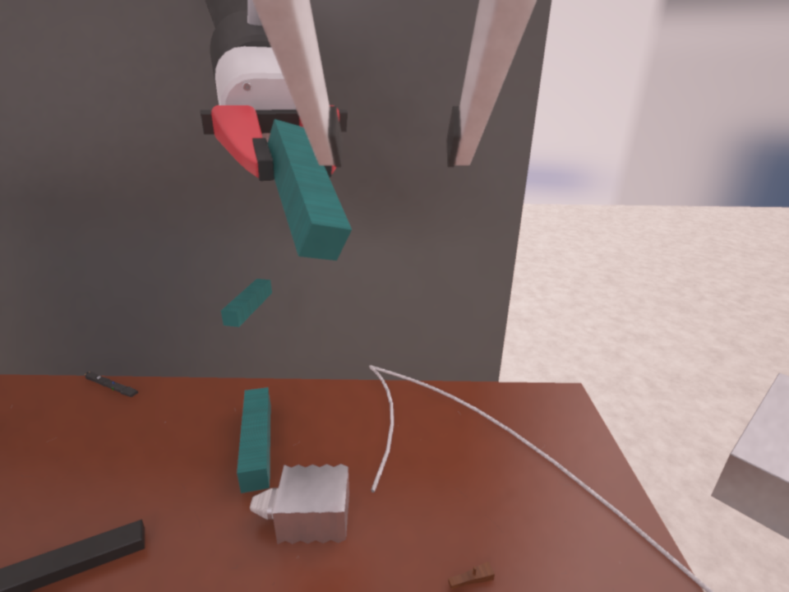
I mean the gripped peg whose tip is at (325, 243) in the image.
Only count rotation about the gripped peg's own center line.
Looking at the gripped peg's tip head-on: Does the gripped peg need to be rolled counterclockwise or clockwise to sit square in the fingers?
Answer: Counterclockwise
